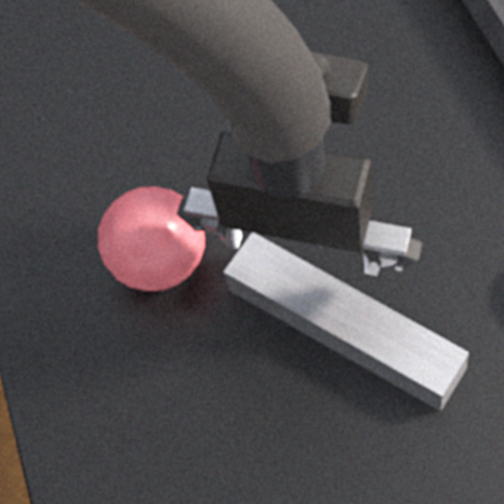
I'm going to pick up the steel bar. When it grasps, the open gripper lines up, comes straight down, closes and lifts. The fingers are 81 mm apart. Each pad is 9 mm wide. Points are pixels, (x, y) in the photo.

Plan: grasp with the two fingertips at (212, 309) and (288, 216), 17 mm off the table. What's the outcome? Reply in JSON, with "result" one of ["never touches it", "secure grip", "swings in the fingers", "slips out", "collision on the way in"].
{"result": "swings in the fingers"}
